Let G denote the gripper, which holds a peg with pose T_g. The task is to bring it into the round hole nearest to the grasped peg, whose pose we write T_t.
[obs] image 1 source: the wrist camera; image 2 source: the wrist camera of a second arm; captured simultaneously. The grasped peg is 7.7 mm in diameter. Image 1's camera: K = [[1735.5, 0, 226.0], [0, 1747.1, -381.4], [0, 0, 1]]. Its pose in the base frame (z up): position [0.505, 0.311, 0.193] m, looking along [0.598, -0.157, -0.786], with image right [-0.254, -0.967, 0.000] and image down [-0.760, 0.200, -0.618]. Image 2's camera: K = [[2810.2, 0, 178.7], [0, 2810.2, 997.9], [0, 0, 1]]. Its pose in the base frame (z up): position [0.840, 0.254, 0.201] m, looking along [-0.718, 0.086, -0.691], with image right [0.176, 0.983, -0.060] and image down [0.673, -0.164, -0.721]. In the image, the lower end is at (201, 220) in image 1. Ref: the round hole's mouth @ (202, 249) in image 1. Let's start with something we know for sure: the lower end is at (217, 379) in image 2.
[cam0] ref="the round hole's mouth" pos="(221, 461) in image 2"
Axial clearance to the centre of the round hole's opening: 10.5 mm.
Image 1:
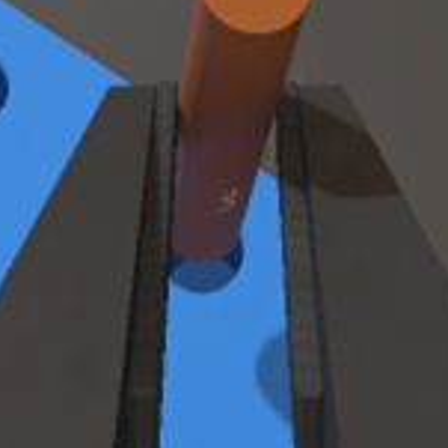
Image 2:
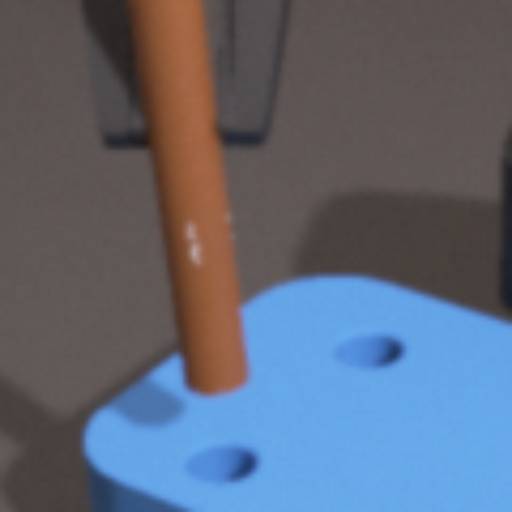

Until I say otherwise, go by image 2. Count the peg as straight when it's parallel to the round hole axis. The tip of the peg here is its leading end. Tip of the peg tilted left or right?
Right

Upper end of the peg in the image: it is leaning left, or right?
left

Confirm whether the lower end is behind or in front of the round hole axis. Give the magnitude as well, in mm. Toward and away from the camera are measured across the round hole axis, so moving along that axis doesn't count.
0.8 mm behind

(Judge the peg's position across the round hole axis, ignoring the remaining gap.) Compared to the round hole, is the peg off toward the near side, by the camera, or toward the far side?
Toward the far side, 0.8 mm.

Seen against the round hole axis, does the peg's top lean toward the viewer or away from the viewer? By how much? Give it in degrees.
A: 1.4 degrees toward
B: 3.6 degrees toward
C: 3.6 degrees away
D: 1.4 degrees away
C

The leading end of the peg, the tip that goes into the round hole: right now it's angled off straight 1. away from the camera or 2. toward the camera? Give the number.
2
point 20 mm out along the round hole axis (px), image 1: (199, 174)
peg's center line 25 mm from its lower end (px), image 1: (221, 131)
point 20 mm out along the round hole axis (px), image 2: (212, 310)
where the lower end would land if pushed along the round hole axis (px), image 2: (221, 457)
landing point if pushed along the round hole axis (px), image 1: (202, 257)

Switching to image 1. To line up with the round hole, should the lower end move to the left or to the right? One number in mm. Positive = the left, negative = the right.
0.0

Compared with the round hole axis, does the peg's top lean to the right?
yes

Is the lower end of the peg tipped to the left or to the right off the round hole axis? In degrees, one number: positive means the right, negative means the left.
-4.3

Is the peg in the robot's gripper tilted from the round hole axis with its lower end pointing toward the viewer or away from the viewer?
away

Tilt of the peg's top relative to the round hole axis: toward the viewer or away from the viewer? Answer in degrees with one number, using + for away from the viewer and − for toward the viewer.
-3.3
